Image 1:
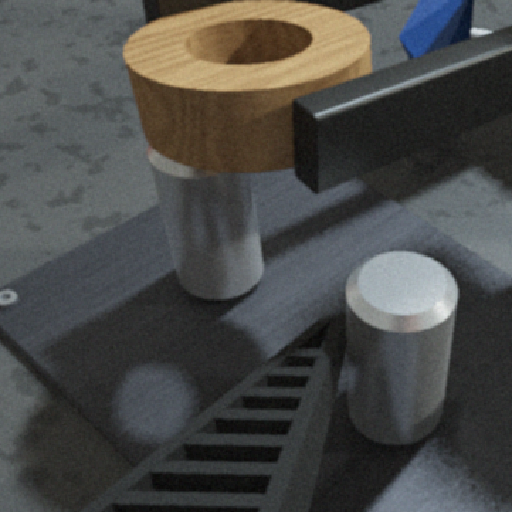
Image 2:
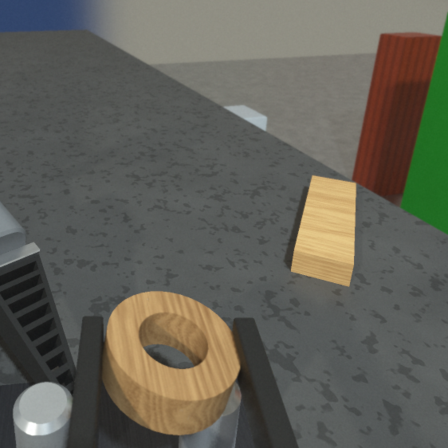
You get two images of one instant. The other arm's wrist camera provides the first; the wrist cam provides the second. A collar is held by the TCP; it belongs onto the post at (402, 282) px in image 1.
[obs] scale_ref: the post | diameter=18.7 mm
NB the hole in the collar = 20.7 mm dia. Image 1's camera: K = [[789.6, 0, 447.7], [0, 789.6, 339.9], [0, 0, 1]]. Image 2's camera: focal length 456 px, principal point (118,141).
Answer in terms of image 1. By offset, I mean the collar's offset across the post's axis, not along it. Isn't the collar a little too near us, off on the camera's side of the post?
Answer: No
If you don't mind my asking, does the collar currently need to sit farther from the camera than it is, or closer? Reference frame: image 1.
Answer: closer
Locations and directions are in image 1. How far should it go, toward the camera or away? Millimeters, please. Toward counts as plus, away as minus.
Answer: +29.7 mm
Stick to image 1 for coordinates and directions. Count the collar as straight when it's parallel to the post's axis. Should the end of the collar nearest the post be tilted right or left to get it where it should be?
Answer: left
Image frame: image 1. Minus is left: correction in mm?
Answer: 22.7 mm
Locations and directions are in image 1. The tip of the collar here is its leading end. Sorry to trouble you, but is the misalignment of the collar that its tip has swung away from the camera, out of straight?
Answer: No
